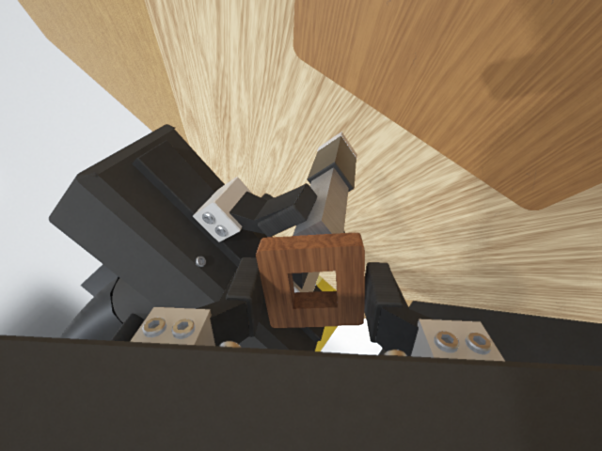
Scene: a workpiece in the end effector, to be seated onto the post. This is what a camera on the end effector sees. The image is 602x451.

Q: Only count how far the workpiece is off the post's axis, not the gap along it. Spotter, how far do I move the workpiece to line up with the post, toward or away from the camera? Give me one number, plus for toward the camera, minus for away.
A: +14 mm
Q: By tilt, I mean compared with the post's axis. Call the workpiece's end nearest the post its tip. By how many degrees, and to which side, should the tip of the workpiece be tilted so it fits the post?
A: 6.3° to the right
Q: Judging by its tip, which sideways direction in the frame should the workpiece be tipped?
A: Right
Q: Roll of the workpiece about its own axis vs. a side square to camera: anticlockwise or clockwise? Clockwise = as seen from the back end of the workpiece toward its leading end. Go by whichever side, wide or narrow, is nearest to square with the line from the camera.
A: Anticlockwise
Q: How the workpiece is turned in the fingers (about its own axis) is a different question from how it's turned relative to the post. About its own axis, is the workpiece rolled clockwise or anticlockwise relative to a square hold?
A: Anticlockwise
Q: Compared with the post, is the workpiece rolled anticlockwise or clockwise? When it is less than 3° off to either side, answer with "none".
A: Clockwise
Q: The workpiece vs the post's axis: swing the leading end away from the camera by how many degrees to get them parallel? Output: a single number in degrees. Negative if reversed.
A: -6.8
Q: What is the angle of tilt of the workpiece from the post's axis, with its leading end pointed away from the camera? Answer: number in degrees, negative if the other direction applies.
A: 6.8
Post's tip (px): (317, 241)
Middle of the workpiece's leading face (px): (313, 275)
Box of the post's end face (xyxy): [292, 220, 342, 259]
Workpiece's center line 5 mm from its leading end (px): (313, 283)
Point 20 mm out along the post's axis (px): (309, 277)
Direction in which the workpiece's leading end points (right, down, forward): [0.06, -0.48, 0.88]
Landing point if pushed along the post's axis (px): (315, 267)
